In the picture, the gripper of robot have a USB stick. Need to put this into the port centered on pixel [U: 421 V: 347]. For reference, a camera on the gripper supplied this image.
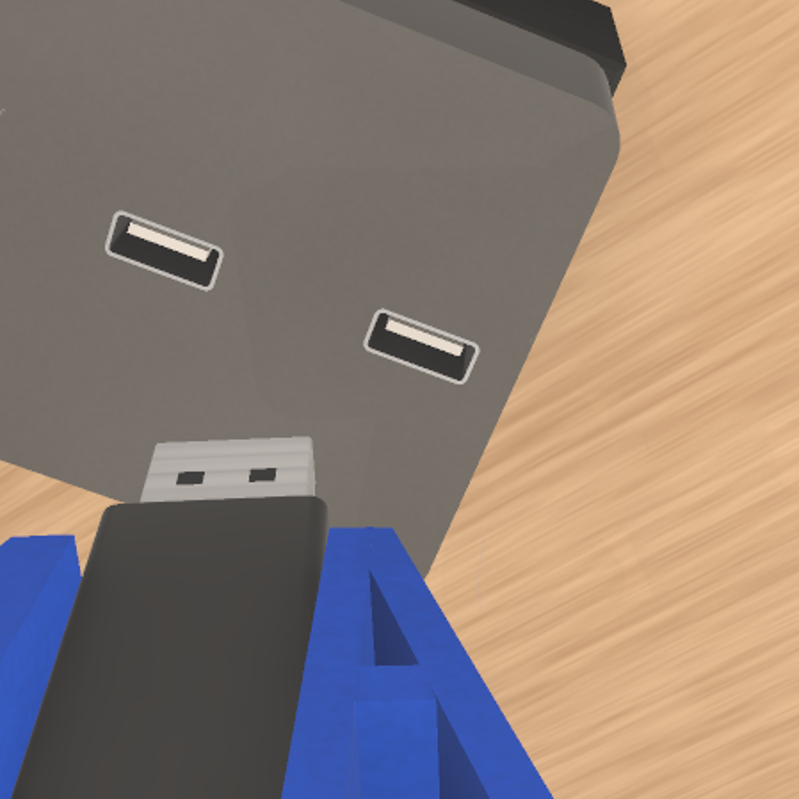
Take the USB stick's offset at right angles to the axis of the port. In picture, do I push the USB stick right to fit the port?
Yes
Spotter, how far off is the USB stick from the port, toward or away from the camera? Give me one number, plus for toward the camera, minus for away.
+13.3 mm
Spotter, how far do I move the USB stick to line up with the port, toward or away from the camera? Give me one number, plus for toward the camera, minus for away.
-13.3 mm
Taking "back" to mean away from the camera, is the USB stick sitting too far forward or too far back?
too far forward
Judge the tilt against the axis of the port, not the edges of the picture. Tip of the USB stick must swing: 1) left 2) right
2
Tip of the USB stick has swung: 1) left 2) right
1
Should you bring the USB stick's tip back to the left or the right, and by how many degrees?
The right, 6°
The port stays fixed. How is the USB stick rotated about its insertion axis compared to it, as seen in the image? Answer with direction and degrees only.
counterclockwise 23 degrees
